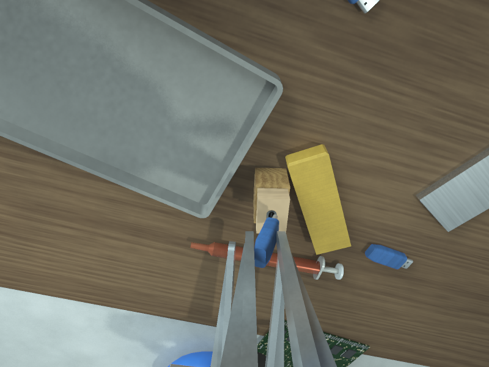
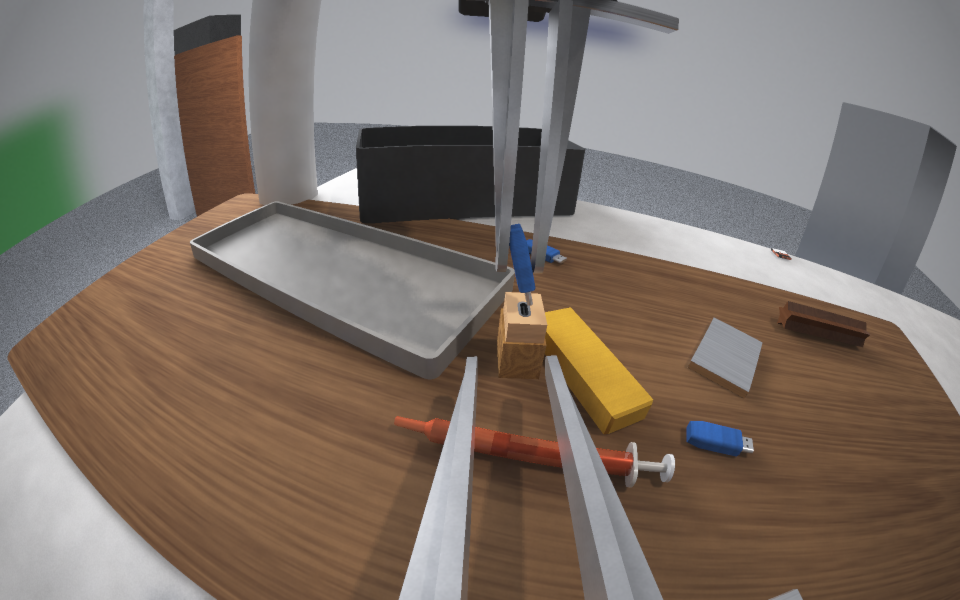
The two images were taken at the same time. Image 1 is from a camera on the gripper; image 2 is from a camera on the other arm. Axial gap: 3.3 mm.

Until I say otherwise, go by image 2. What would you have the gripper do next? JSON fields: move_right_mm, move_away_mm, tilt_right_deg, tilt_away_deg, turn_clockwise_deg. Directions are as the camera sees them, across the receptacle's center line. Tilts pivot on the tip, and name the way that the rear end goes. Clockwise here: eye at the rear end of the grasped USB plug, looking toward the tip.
{"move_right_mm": -1.6, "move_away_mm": -1.2, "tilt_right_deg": 18, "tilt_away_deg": -6, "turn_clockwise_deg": 2}

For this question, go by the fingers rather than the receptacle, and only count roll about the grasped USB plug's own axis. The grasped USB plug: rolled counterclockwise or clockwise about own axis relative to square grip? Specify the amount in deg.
clockwise, 1 degree
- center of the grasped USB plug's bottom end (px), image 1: (275, 221)
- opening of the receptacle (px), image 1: (271, 218)
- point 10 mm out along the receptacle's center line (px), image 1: (272, 231)
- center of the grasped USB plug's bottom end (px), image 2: (529, 301)
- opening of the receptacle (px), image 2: (524, 309)
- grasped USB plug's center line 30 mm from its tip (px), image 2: (515, 234)
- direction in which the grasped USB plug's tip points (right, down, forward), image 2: [0.22, 0.88, 0.41]
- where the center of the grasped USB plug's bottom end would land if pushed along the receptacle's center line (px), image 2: (528, 308)
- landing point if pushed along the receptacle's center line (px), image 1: (274, 217)

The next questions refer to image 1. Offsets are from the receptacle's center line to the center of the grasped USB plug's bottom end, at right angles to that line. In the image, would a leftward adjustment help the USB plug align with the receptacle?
Yes

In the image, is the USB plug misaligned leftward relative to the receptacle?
No
